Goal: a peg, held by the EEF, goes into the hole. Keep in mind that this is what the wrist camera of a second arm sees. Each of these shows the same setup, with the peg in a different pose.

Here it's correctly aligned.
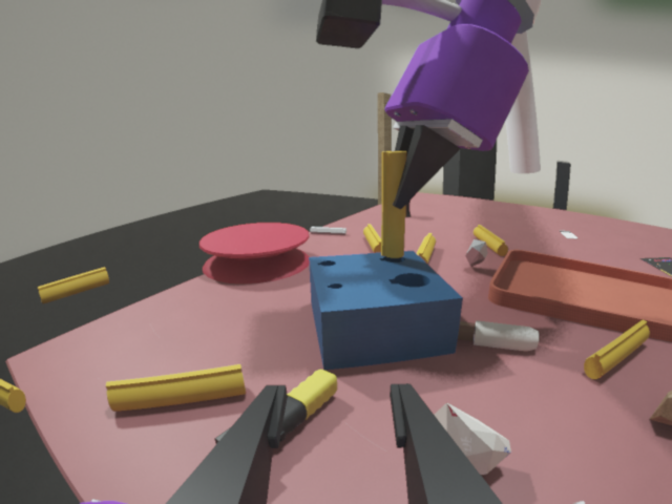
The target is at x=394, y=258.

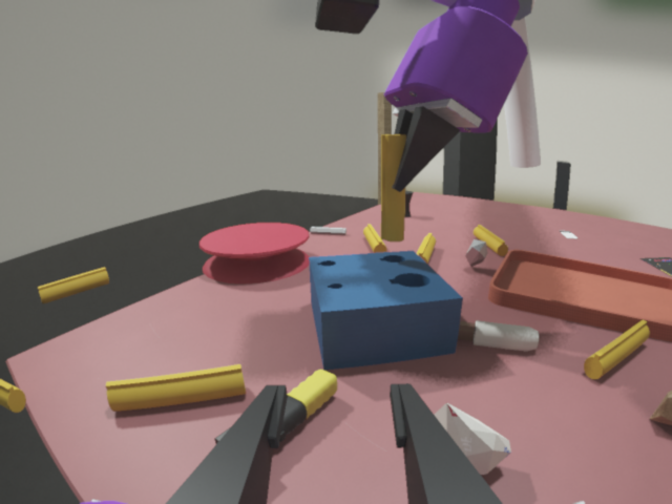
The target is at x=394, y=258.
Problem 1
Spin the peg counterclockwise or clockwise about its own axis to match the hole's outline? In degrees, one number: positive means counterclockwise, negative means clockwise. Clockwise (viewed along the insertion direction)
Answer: 11
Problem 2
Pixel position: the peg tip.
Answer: x=394, y=239

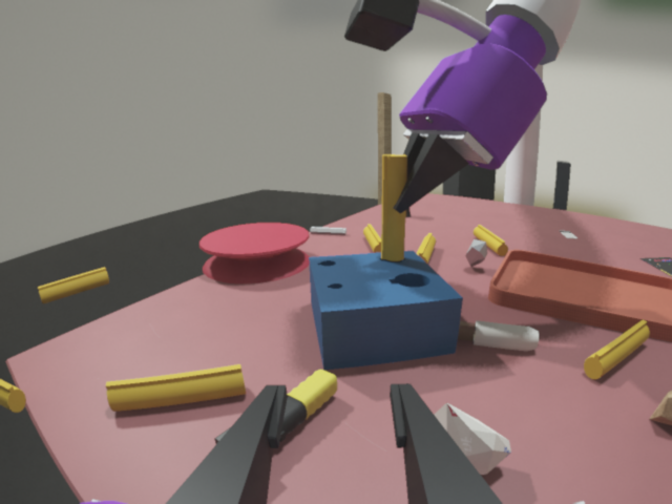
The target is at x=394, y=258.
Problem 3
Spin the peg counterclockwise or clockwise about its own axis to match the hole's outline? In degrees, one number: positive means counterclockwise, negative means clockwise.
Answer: 0
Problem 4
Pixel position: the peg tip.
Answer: x=394, y=258

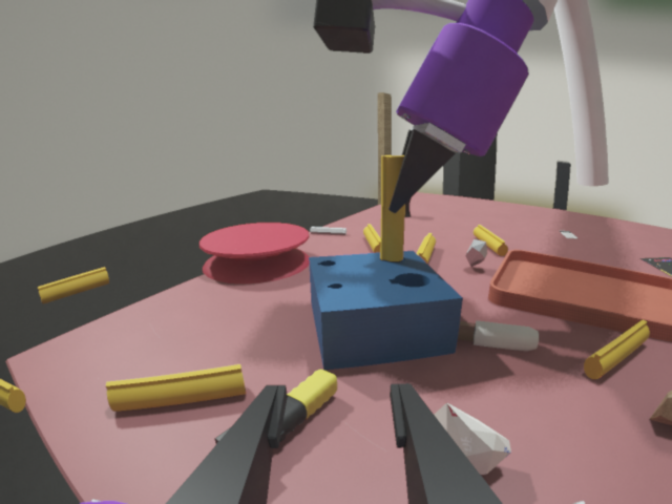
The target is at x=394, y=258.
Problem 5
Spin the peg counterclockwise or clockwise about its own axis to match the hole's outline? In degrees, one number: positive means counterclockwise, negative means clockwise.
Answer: 0
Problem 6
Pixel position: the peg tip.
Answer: x=393, y=258

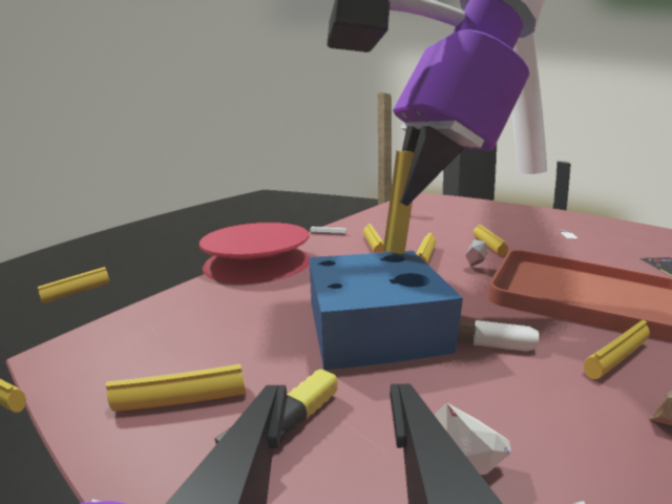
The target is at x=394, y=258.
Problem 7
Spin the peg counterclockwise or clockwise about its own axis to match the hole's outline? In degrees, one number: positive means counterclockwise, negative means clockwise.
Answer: 17
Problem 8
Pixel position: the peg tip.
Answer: x=395, y=251

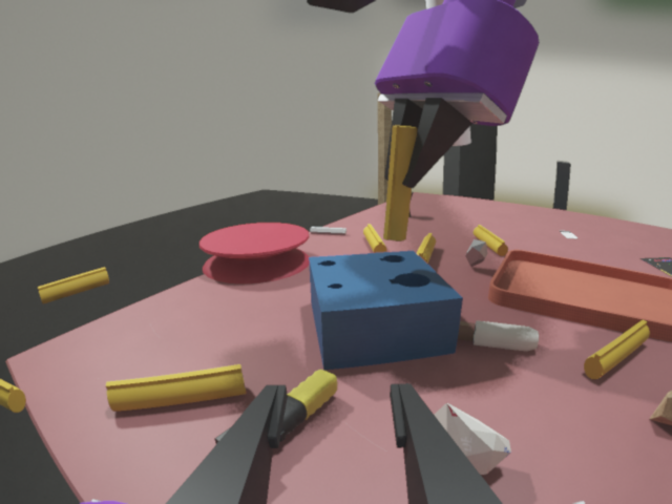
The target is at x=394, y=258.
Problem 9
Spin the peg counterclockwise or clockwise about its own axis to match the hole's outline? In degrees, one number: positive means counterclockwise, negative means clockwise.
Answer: -25
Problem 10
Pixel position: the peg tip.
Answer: x=395, y=237

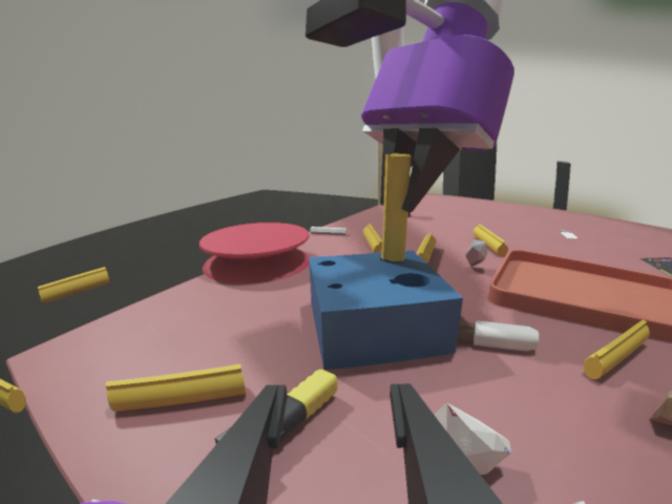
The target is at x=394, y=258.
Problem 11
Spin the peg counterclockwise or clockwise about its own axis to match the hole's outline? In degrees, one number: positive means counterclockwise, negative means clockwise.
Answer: -3
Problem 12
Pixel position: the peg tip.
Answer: x=394, y=258

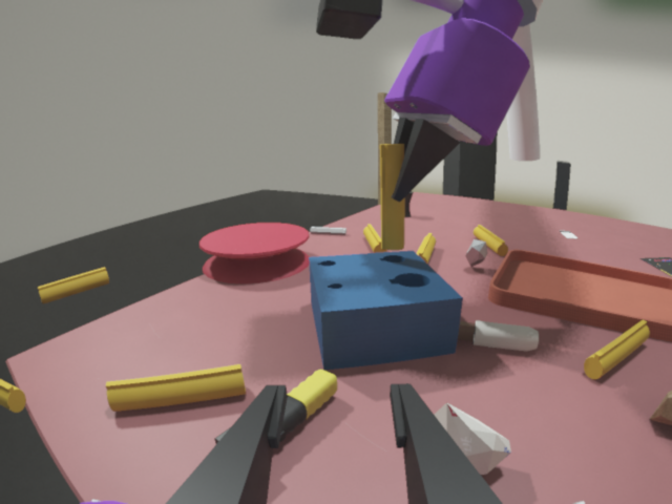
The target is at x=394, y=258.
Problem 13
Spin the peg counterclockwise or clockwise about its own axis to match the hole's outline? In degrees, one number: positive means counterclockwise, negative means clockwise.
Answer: 0
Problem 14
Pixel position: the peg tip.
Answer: x=394, y=248
